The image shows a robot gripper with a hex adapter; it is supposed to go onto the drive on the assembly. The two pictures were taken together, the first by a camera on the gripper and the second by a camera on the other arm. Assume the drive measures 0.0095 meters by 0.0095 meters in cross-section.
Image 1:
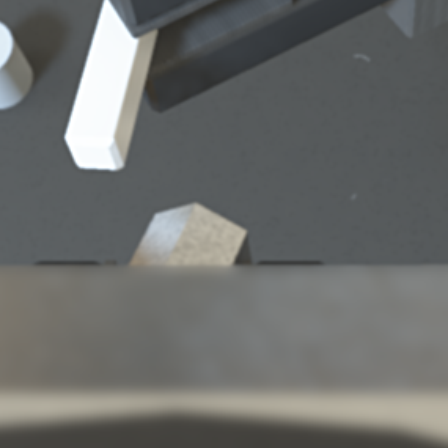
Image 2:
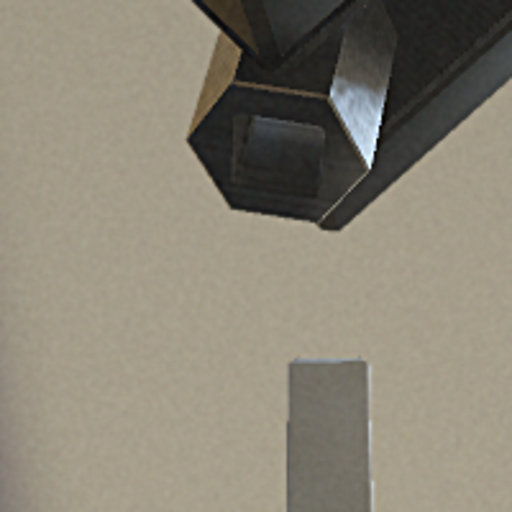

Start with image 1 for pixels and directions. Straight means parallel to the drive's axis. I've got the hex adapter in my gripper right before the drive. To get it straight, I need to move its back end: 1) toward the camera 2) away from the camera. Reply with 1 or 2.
2
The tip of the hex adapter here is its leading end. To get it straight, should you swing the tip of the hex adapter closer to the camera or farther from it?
closer
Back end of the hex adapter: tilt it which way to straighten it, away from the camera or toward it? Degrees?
Away from the camera, 6°
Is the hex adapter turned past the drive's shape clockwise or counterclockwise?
counterclockwise
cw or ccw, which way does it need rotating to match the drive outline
cw
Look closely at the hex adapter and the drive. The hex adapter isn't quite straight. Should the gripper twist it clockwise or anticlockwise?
clockwise
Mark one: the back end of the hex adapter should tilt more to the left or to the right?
right
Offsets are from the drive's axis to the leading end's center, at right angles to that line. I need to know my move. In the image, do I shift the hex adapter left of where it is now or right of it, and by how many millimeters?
Left of it, 23.7 mm
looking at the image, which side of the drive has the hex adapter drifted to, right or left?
right
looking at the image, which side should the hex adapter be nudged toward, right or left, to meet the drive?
left
